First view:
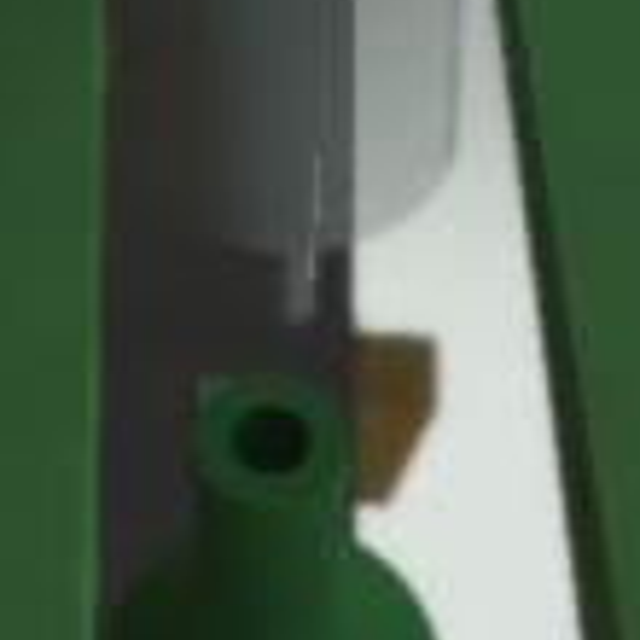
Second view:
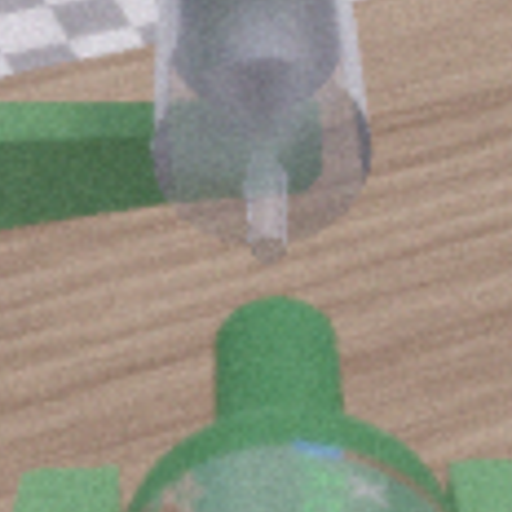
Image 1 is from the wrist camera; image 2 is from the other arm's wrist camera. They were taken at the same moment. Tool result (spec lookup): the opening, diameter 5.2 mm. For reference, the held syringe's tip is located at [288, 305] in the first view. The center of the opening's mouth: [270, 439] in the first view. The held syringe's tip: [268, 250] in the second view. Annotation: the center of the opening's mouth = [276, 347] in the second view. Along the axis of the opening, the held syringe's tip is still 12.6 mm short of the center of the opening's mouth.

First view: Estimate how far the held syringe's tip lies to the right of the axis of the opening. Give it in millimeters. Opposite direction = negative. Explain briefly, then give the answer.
Tip at [288, 305], opening at [270, 439]
Gap along the axis ≈ 12.6 mm
Pushed straight in, it lands at [287, 442]
Its miss has a component of 17.0 px to the right
Scale that way ≈ 16.03 px/mm
Offset = 17.0 / 16.03 = 1.1 mm
=> 1.1

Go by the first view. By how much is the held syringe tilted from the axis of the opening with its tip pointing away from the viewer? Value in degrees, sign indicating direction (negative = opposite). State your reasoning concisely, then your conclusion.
If it were straight, the held syringe would be seen about 40° from end-on
It's seen about 40° from end-on
Its tail end leans 40 - 40 = 0°
=> 0
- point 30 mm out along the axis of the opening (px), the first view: [270, 95]
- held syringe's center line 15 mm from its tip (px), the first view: [288, 127]
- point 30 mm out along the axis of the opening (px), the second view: [264, 156]
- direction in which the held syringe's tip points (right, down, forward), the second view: [0.02, 0.52, -0.86]
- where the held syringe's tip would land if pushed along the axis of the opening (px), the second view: [273, 336]
